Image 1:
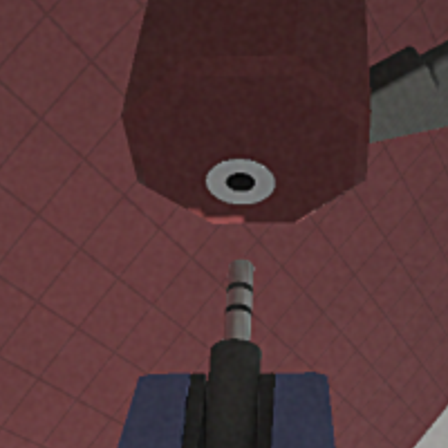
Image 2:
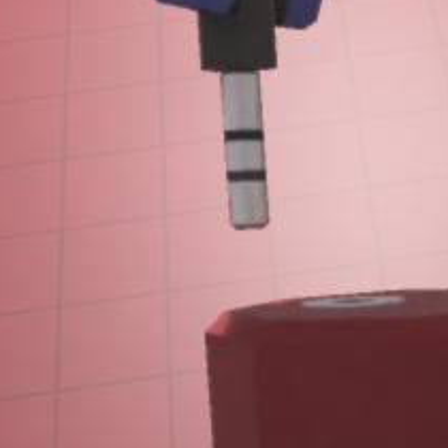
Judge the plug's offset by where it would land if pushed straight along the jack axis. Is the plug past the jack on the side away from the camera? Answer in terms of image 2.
Yes
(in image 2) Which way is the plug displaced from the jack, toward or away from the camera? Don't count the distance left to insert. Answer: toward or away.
away
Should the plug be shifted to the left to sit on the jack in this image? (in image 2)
No
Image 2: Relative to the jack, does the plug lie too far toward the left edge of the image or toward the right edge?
It lies too far toward the left edge.
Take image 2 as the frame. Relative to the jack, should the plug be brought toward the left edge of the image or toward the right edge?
It should be brought toward the right edge.
